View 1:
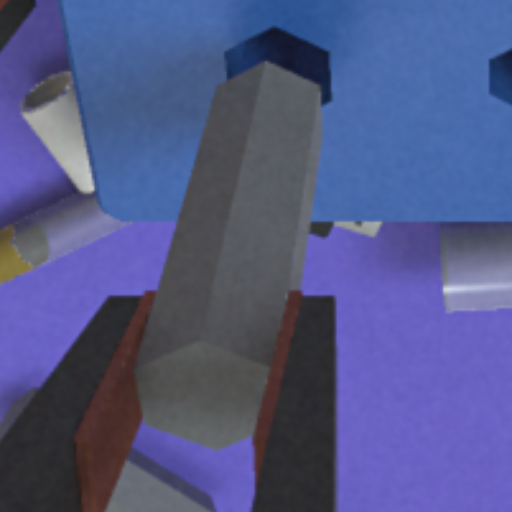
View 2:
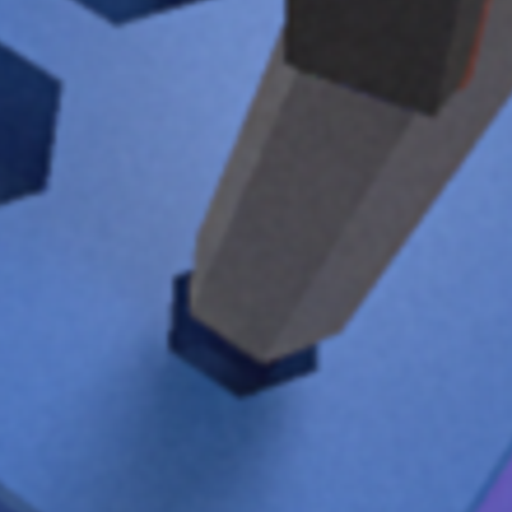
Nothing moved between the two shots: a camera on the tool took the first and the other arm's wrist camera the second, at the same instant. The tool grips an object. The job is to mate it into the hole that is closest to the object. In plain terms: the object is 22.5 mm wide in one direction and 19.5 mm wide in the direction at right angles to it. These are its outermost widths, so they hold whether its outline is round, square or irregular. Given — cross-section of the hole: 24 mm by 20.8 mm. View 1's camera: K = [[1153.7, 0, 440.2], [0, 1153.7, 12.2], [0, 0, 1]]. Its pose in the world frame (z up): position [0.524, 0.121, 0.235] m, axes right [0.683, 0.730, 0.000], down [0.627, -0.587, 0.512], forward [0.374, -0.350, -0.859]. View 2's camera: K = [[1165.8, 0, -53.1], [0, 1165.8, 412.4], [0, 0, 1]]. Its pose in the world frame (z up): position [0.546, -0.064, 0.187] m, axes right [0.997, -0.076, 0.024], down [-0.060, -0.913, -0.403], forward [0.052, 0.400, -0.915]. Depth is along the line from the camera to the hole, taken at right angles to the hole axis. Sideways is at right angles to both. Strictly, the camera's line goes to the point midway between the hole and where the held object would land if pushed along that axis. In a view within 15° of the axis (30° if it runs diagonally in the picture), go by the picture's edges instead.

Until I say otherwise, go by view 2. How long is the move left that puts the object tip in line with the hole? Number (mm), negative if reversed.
0
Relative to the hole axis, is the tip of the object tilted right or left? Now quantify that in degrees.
0°
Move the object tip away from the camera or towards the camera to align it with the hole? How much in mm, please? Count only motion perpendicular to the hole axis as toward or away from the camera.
0 mm
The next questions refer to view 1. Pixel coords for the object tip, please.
[270, 110]
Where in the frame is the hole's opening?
[278, 76]
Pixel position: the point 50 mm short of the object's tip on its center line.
[229, 300]
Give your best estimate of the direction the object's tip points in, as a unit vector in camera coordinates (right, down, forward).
[0.00, -0.51, 0.86]
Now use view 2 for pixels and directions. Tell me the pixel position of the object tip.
[266, 285]
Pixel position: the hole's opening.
[244, 322]
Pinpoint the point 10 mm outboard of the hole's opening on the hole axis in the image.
[263, 286]
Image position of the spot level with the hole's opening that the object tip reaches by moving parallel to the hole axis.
[244, 325]
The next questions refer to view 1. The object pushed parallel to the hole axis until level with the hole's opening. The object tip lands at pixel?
[277, 78]
